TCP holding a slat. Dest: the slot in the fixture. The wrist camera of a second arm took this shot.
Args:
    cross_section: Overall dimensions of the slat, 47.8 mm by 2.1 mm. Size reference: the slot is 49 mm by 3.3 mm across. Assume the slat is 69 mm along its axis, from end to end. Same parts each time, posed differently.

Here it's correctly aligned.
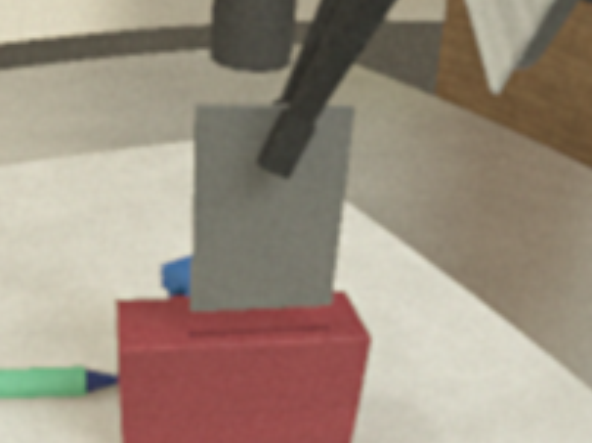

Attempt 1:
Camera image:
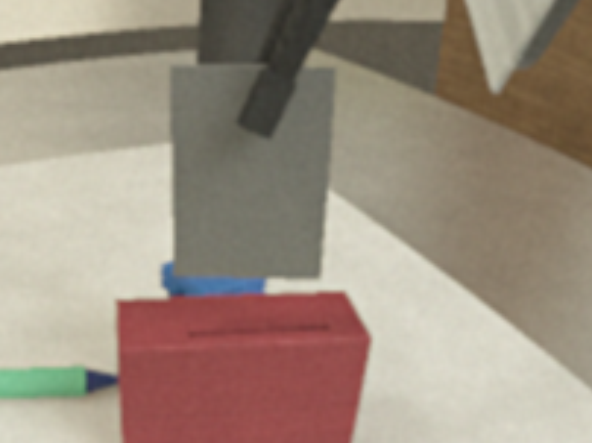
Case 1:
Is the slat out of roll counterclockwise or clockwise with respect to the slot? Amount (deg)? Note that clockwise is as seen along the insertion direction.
10° clockwise
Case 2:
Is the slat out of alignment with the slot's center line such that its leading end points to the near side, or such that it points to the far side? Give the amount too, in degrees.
1° to the near side
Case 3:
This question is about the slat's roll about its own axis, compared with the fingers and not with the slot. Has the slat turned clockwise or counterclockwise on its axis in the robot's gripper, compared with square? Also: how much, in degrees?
11° clockwise
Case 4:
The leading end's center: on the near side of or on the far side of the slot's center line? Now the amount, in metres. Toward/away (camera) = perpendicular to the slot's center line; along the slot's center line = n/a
0.0013 m to the near side
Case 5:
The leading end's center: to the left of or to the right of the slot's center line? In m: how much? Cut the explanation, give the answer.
0.0055 m left
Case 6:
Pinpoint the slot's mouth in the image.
(259, 330)
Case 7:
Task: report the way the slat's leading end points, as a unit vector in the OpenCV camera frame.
[0.02, 0.86, 0.50]

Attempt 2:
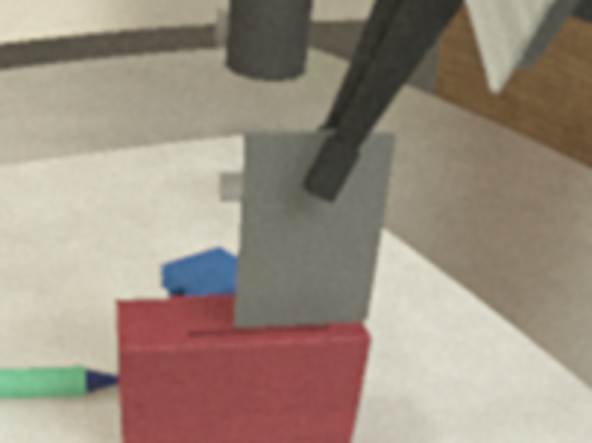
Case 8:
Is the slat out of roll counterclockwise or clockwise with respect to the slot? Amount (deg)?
0°
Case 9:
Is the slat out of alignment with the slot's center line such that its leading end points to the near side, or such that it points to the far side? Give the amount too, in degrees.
0°
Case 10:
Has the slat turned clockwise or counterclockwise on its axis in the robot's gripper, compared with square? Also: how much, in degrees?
0°
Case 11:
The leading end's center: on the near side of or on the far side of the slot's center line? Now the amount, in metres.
0.0066 m to the far side
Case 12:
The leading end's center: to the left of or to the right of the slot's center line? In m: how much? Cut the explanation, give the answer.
0.0142 m right
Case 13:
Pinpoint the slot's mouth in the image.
(259, 330)
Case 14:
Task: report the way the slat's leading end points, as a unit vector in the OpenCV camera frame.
[-0.01, 0.85, 0.52]
